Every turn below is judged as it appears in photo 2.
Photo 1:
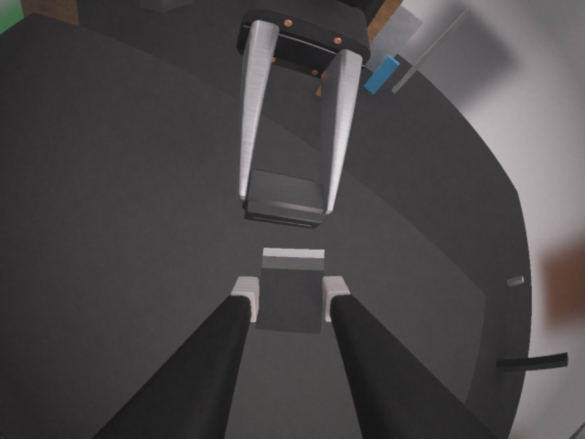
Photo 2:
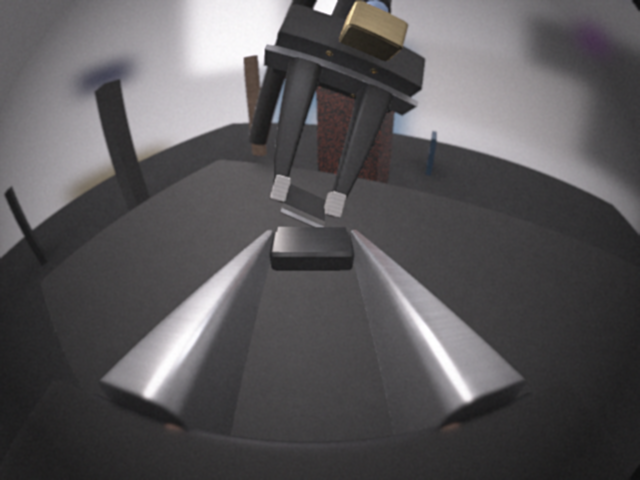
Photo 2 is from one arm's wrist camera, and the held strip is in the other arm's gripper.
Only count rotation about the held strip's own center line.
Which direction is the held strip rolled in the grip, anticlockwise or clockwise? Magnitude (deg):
Clockwise, 7 deg
